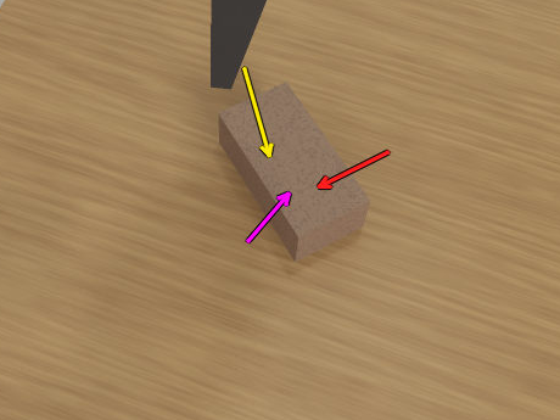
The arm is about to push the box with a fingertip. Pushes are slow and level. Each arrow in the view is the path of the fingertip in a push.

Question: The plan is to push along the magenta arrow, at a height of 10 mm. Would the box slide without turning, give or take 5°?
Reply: No
